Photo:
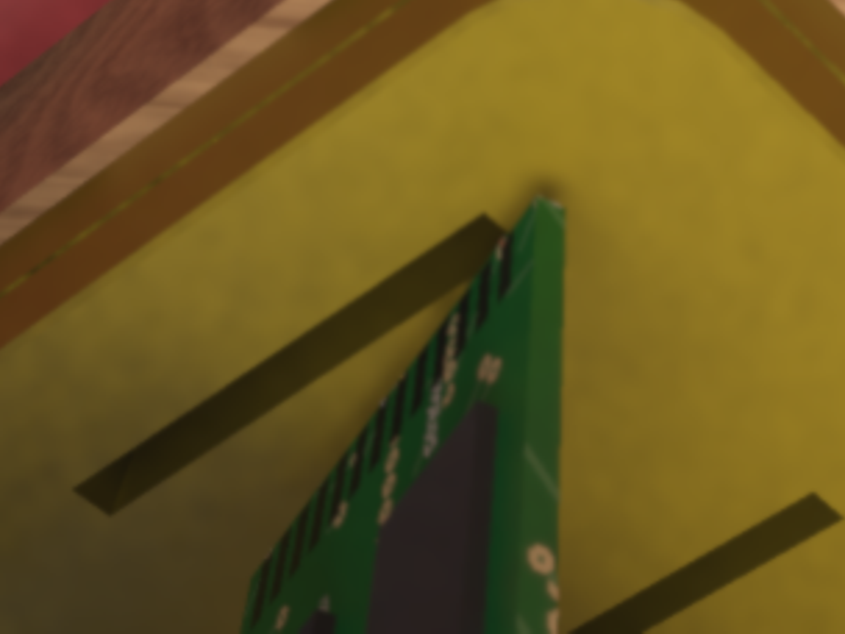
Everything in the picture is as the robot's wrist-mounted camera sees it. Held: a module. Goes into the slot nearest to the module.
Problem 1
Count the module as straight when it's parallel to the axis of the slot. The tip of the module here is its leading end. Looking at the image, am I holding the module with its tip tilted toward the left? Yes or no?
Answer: Yes
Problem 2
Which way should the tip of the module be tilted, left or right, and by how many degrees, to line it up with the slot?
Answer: Right, 3 degrees
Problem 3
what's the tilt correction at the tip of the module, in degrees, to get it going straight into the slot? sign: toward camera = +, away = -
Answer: +2°
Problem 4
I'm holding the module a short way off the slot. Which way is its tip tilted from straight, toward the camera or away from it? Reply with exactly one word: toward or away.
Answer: away
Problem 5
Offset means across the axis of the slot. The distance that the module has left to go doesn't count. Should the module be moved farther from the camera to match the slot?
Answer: Yes
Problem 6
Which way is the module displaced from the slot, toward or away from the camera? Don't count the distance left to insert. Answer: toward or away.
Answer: toward
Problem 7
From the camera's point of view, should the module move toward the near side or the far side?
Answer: Toward the far side.
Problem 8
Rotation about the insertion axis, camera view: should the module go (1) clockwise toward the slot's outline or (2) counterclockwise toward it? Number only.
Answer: 1
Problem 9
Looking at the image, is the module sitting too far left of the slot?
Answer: No
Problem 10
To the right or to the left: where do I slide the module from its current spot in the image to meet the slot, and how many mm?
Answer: To the left, 5.8 mm
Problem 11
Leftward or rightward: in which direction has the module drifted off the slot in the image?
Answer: Rightward
